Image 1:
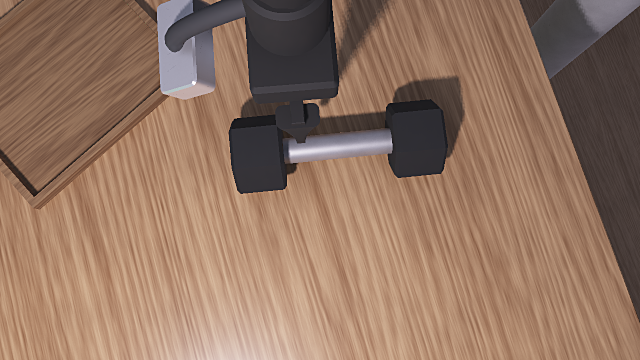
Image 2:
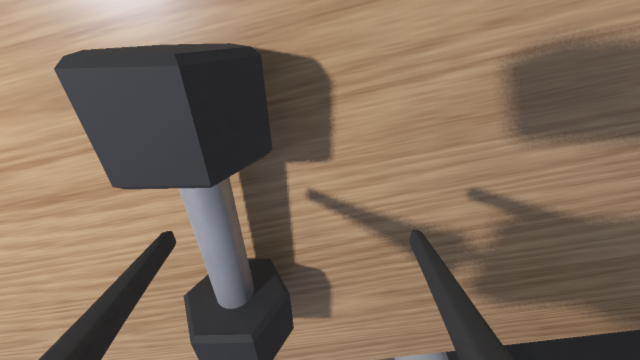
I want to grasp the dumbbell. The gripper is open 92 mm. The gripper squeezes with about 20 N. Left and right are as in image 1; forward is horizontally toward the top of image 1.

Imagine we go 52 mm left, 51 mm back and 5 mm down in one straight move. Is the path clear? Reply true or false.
true
